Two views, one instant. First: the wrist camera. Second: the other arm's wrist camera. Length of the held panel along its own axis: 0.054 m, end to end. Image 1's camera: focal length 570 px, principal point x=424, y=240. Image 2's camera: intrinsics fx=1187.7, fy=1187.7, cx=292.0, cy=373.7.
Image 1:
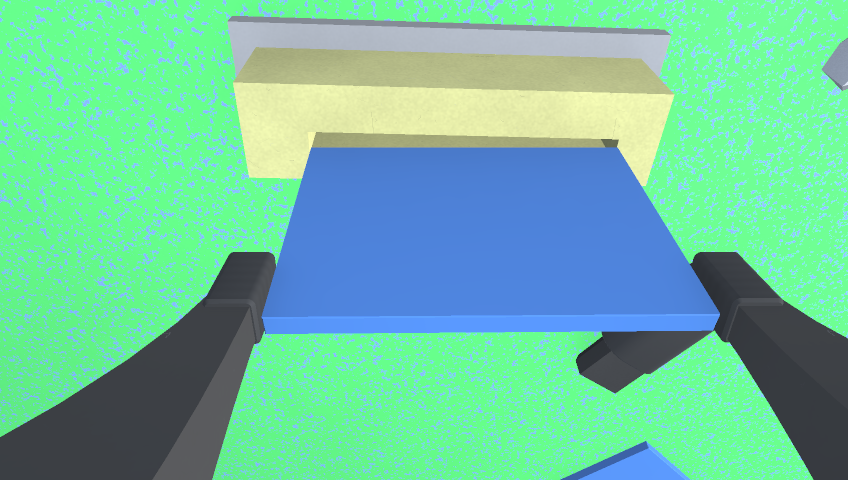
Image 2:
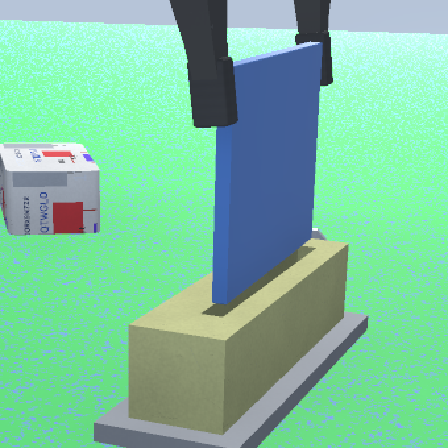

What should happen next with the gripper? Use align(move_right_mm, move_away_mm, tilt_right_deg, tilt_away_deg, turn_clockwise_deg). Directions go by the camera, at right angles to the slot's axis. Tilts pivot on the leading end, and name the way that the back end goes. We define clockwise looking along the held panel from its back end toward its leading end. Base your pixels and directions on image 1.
align(0.1, -0.5, 0, 0, 2)

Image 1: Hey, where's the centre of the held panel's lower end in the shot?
x=464, y=154

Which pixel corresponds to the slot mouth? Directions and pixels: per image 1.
x=463, y=146

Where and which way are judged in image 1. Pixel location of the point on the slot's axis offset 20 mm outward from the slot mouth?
x=471, y=192

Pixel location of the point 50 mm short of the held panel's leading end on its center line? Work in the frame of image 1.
x=489, y=305

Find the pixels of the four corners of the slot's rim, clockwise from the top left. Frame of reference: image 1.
x=307, y=131, x=619, y=139, x=613, y=160, x=309, y=153

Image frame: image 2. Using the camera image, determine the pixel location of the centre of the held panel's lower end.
x=266, y=267

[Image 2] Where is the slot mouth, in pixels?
x=264, y=277

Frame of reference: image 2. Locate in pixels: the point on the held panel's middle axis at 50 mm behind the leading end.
x=275, y=70

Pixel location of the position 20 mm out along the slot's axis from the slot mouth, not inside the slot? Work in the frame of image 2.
x=267, y=201

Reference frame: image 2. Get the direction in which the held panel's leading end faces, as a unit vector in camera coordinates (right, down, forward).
[-0.05, 0.93, 0.35]

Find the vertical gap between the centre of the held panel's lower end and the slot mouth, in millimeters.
3 mm

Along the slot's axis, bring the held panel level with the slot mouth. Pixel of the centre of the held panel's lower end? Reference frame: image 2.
x=266, y=277

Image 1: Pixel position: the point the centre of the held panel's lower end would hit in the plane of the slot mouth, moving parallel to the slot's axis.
x=463, y=148
